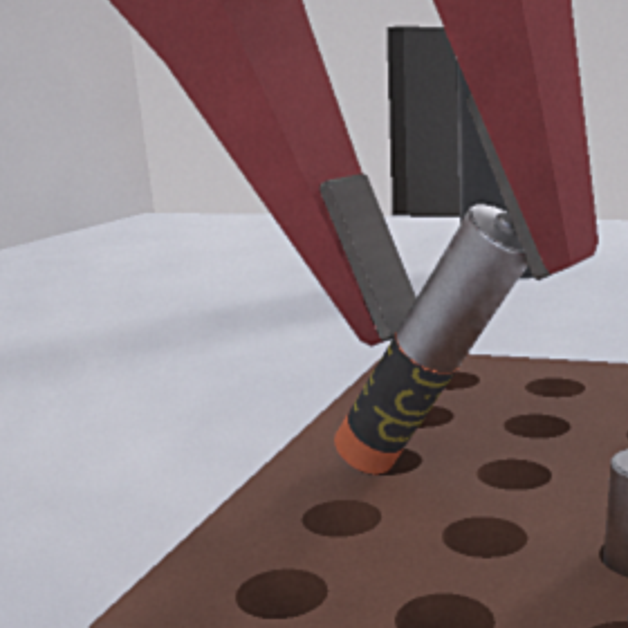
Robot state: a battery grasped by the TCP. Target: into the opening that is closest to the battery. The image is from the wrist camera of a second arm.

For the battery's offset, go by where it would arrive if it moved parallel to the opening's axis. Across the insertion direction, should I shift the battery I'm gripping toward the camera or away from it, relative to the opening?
I should shift it away from the camera.
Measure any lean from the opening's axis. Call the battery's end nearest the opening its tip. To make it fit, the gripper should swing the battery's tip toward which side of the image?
Right
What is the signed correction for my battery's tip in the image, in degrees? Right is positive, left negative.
27°
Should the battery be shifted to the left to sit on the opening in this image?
No
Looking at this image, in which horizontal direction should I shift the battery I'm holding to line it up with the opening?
To the right.
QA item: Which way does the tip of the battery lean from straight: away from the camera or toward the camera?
The tip leans 21° away from the camera.
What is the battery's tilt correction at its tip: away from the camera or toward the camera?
The tip needs 21° toward the camera.
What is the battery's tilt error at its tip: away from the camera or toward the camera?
The tip is off by 21° away from the camera.
